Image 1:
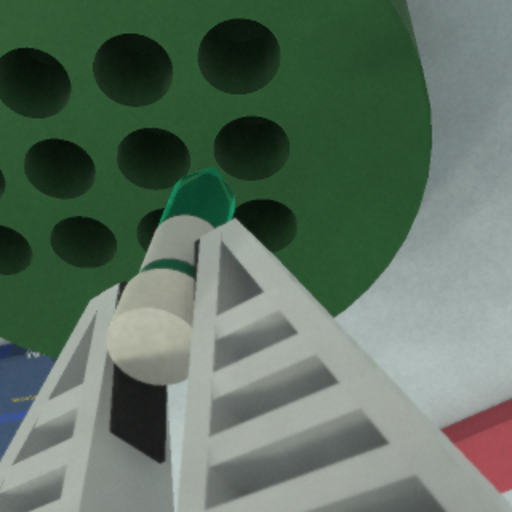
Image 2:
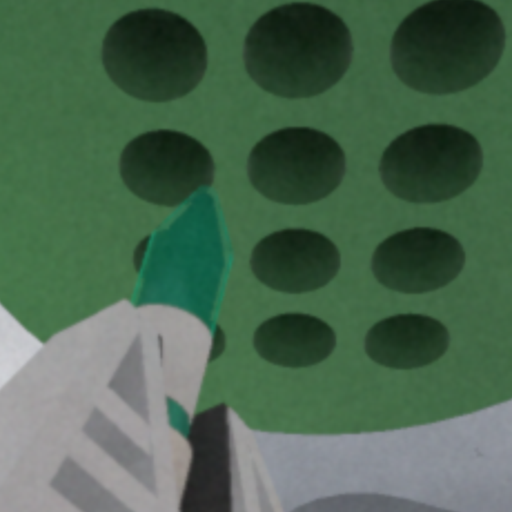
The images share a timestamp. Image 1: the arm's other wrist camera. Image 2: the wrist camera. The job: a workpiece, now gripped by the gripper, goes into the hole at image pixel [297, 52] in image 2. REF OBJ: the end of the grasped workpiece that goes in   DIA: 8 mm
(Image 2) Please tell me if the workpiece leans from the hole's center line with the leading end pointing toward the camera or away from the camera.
toward
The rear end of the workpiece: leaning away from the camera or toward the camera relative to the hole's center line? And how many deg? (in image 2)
away, 6°
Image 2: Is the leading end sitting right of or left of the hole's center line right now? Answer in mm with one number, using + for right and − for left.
-8.0
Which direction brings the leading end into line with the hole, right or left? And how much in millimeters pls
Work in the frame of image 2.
right, 8.0 mm
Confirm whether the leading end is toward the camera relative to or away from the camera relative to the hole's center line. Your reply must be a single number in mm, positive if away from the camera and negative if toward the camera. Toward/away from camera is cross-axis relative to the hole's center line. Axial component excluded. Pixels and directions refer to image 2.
4.5
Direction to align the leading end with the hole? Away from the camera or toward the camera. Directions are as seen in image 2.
toward
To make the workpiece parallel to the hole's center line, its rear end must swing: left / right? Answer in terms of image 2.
right
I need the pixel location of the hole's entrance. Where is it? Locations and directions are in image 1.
[251, 149]
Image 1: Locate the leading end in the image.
[212, 174]
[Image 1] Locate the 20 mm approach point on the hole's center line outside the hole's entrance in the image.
[248, 235]
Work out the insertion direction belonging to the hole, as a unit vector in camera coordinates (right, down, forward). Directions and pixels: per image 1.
[0.09, -0.71, 0.70]
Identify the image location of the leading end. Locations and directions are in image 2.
[207, 193]
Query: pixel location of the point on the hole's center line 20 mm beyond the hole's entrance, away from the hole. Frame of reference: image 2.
[292, 181]
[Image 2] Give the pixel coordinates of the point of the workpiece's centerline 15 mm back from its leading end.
[173, 313]
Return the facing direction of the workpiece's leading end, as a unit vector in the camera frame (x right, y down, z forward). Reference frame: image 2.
[0.24, -0.84, 0.48]
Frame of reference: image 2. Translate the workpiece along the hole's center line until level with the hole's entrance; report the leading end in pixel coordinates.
[218, 86]
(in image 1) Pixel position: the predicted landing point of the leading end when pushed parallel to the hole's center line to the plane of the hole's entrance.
[218, 103]
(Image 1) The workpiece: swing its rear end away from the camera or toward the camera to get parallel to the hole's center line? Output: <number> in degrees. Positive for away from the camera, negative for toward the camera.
7
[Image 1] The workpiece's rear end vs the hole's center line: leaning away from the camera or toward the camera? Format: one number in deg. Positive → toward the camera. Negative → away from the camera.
7
